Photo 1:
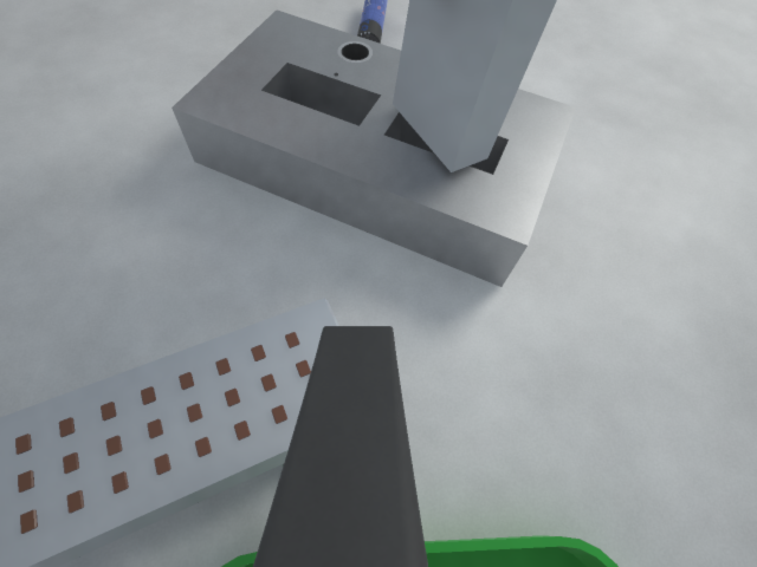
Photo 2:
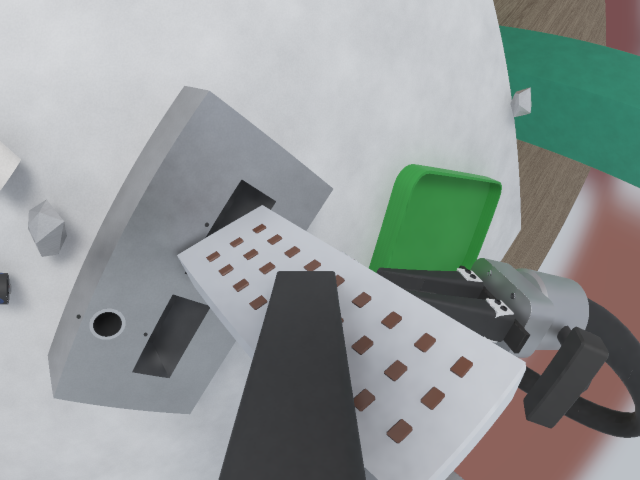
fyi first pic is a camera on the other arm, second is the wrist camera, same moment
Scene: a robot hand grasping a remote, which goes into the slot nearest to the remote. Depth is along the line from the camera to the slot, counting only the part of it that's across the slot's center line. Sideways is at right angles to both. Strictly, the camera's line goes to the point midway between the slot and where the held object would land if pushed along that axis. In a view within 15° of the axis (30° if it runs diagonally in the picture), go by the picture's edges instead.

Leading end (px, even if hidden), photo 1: [438, 132]
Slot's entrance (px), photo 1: [446, 137]
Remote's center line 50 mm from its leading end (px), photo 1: [473, 11]
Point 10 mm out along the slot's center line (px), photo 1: [451, 118]
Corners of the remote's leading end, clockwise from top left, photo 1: [395, 106], [426, 96], [483, 159], [451, 171]
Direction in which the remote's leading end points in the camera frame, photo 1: [-0.10, 0.50, 0.86]
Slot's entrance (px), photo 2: [230, 236]
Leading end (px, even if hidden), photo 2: [227, 245]
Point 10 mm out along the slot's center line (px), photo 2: [240, 246]
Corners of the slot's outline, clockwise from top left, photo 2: [241, 179], [276, 201], [222, 287], [184, 273]
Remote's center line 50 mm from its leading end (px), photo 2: [288, 299]
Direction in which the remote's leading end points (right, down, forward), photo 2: [-0.62, -0.37, 0.70]
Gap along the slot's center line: 1.0 mm
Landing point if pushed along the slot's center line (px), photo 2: [226, 244]
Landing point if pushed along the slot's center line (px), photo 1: [437, 133]

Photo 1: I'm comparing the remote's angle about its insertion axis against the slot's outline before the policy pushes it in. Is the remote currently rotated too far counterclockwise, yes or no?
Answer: No.

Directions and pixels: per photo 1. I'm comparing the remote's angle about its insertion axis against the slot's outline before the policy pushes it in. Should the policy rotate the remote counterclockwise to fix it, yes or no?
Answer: Yes.

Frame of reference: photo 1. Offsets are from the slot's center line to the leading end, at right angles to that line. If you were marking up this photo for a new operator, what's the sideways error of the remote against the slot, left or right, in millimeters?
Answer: Left, 4.1 mm

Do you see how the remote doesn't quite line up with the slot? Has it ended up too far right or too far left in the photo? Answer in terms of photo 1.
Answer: It's ended up too far left.

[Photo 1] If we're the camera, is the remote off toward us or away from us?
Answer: away from us

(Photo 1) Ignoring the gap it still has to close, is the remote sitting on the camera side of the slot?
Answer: No

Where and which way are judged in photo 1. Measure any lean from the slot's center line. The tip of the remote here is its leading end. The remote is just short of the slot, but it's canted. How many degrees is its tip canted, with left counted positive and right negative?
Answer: +2.9°

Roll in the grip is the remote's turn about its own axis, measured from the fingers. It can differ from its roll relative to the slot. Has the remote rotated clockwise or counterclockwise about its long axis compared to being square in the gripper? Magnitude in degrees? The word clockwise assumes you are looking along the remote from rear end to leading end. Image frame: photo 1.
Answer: Counterclockwise, 11.9 degrees
